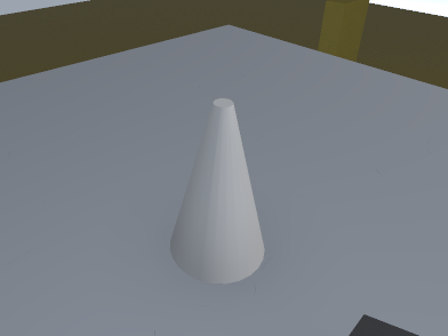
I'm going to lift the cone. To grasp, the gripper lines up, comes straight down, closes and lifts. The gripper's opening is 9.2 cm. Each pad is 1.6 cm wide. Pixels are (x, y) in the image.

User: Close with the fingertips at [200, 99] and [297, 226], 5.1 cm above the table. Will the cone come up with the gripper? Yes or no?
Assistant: Yes
